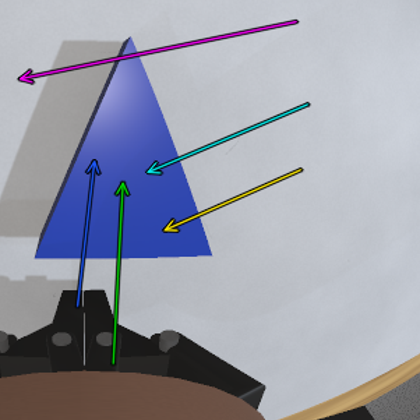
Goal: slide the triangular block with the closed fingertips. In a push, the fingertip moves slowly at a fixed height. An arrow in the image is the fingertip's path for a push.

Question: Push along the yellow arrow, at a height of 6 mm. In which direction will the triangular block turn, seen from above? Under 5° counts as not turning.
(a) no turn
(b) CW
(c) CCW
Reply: b

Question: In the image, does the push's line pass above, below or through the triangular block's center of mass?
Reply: Below it

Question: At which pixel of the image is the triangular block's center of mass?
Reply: (124, 181)

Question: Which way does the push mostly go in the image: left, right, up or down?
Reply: left
